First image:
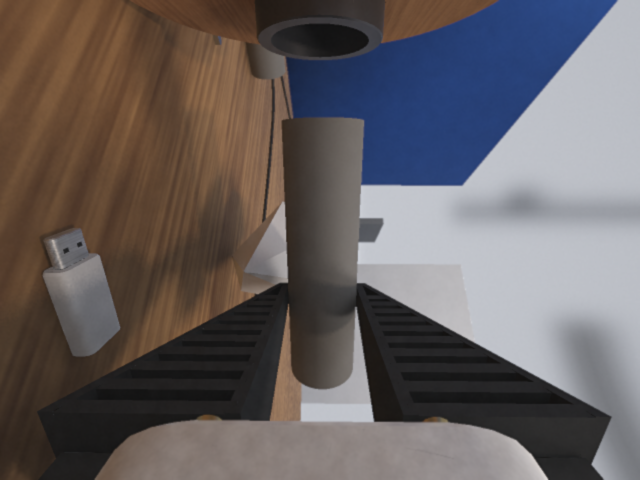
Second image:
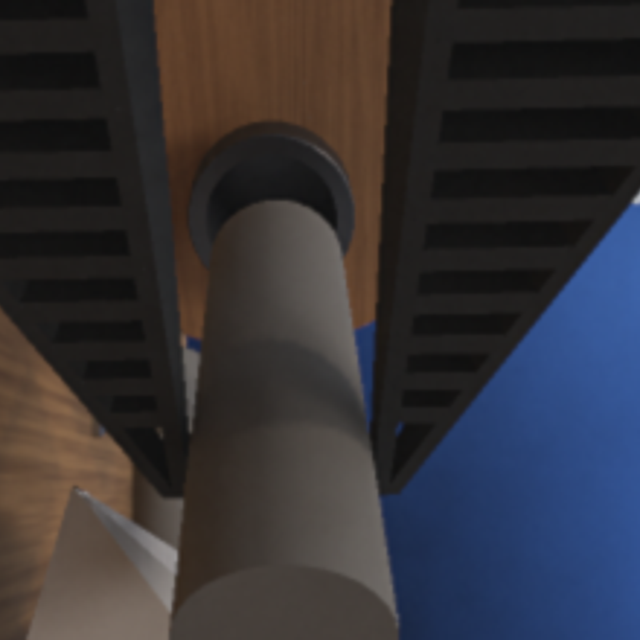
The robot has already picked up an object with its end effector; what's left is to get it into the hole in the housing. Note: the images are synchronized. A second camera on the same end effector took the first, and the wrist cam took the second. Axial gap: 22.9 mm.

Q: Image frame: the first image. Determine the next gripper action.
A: It's lined up and straight, so guide it straight in.
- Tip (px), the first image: x=322, y=121
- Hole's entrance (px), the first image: x=319, y=43
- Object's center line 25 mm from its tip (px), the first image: x=322, y=194
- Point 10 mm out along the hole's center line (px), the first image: x=319, y=78
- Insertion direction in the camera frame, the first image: [0.00, -0.95, -0.31]
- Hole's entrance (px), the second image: x=271, y=222
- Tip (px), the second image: x=276, y=266
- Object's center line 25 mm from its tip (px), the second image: x=277, y=325
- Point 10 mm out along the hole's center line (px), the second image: x=271, y=241
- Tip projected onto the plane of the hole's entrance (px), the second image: x=275, y=221
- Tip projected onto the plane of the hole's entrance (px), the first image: x=322, y=42
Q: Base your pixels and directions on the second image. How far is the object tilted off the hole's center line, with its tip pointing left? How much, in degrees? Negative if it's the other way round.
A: 0.1
